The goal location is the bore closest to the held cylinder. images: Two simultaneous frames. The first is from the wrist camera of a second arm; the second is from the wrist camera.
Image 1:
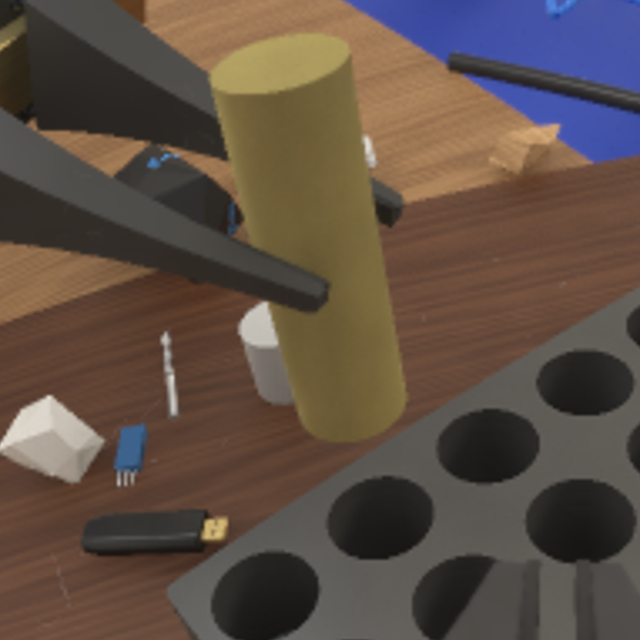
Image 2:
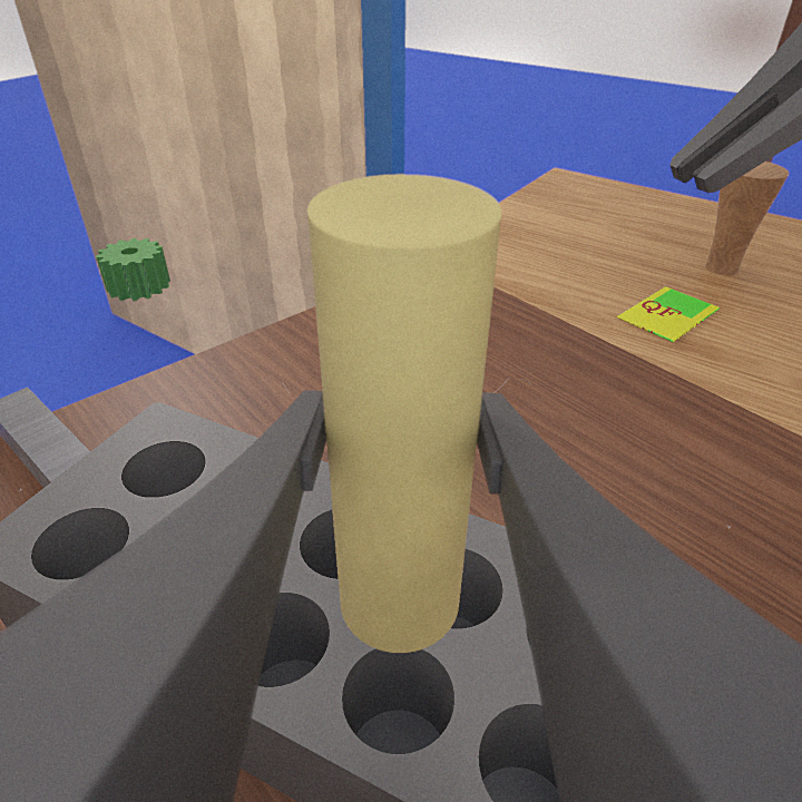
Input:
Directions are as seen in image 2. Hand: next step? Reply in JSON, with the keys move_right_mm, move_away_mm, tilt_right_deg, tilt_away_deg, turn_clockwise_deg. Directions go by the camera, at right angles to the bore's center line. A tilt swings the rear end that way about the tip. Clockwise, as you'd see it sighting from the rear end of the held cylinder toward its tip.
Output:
{"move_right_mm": -0.2, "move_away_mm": 0.0, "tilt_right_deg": 0, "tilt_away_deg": 0, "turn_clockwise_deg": 0}
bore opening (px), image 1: [380, 516]
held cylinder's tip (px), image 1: [352, 402]
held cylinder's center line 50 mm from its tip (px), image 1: [310, 214]
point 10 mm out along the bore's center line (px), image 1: [373, 490]
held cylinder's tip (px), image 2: [399, 598]
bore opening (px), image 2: [398, 695]
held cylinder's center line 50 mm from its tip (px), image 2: [402, 407]
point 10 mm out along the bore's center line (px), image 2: [398, 673]
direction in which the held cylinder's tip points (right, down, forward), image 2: [-0.01, 0.79, 0.62]
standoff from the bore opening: 39.6 mm
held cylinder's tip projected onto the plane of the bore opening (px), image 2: [399, 695]
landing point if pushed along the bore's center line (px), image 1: [379, 517]
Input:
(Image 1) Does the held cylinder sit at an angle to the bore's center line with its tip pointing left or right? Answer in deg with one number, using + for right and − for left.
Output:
0
